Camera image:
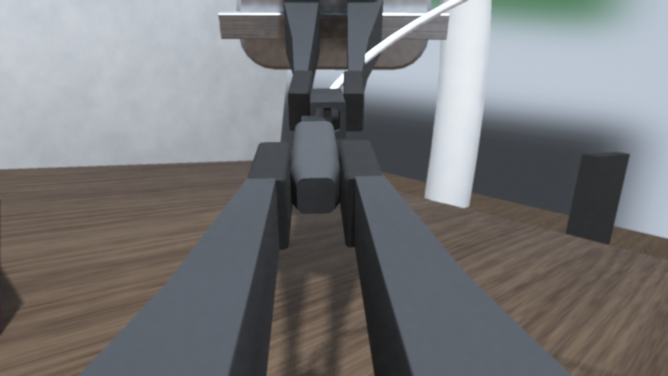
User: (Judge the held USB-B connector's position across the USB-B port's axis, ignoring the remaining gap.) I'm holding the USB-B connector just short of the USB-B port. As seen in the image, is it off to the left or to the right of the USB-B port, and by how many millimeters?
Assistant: To the left, 4.4 mm
